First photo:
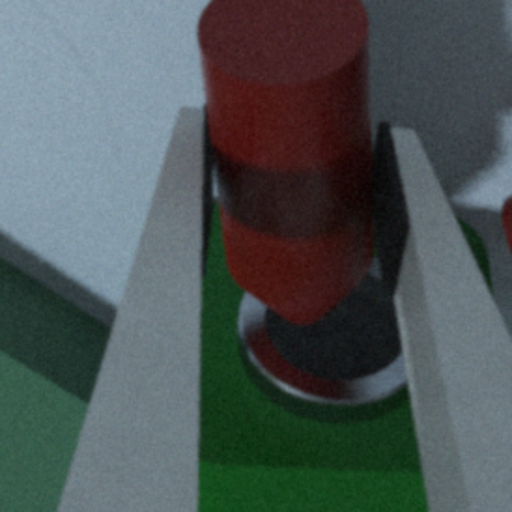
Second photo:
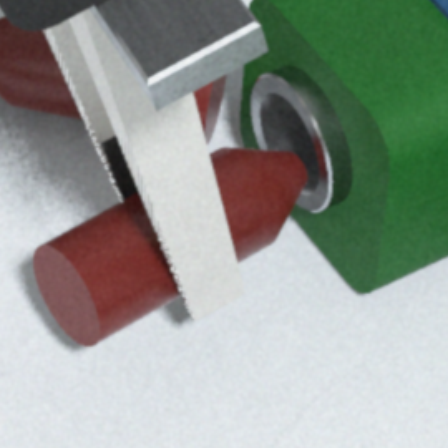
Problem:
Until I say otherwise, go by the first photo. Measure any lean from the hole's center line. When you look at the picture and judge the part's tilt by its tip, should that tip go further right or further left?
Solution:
The tip should go further left.

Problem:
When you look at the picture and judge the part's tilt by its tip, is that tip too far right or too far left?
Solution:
The tip is too far right.

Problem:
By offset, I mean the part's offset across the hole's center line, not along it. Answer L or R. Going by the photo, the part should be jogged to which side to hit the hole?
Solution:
R

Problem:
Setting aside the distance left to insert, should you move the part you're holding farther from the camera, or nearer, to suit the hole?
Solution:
Nearer

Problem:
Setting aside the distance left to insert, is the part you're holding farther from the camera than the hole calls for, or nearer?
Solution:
Farther

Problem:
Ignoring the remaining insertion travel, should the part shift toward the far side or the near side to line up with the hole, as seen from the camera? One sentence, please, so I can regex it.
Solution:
It should shift toward the near side.
